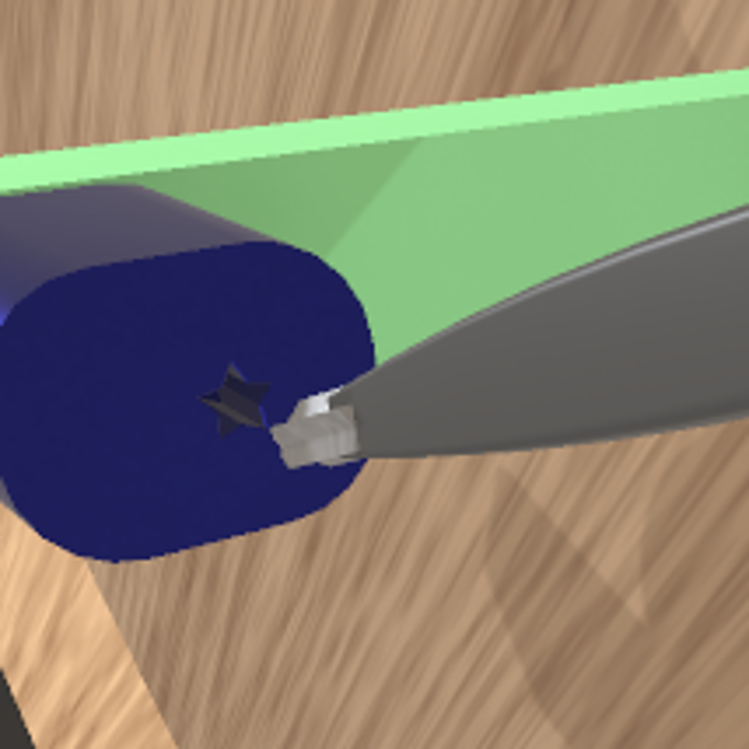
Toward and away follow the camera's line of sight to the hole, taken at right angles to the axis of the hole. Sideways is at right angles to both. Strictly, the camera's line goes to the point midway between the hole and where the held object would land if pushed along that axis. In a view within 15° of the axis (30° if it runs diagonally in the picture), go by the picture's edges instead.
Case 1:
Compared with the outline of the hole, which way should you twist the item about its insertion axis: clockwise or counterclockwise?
Twist it counterclockwise.

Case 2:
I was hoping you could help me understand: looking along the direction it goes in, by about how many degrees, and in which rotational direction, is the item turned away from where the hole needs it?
11° clockwise

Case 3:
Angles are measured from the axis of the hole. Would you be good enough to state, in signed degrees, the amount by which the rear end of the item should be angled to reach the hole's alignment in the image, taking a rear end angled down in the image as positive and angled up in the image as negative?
+20°

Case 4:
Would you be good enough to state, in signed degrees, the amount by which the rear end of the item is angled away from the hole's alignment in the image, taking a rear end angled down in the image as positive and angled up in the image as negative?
-20°

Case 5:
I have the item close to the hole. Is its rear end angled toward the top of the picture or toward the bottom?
Top

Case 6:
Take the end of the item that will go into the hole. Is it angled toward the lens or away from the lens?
Away from the lens

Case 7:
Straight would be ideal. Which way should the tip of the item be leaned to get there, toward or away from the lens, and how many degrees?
Toward the lens, 9°

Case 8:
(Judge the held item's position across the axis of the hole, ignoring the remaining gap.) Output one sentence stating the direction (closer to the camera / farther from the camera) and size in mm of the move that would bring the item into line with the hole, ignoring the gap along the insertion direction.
Move it 1.6 mm farther from the camera.

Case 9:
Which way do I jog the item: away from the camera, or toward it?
away

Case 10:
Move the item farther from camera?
Yes
